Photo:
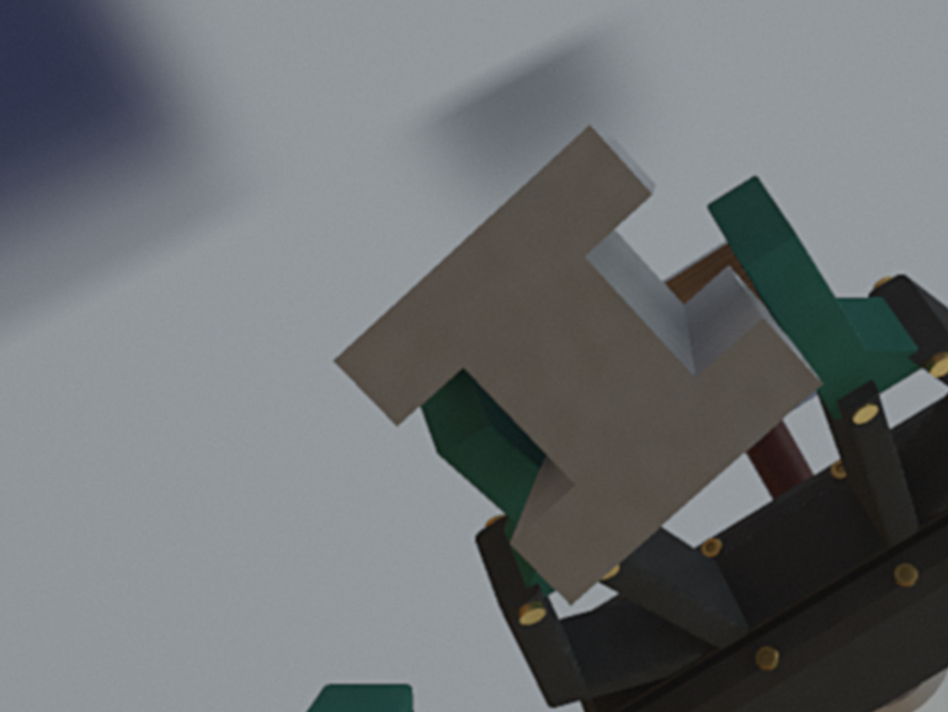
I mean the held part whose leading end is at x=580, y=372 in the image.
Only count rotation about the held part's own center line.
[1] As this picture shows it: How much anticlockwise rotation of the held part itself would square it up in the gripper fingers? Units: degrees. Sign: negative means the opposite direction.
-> -10
